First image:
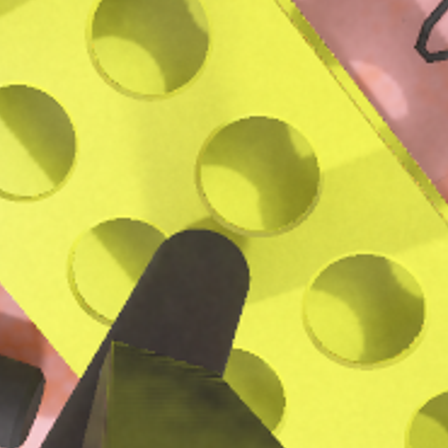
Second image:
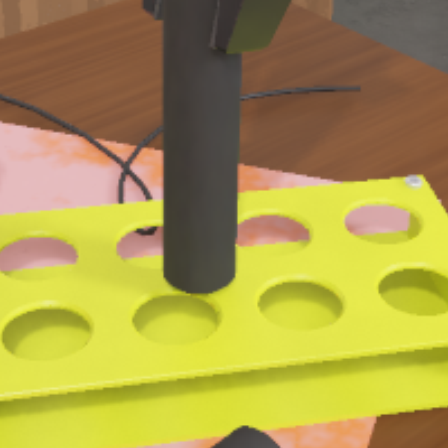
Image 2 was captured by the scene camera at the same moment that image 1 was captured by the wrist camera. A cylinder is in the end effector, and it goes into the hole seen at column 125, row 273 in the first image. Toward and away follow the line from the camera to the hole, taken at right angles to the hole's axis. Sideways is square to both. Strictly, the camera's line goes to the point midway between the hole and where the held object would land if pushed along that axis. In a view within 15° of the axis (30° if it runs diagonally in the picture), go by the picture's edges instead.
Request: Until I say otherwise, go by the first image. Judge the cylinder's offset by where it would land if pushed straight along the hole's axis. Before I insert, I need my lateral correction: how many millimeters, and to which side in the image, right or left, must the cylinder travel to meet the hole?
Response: 14.9 mm, left

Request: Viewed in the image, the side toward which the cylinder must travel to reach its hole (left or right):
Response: Left

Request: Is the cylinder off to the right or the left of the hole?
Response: It's off to the right.

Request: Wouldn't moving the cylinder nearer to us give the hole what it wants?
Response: No

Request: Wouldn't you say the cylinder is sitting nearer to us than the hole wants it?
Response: Yes
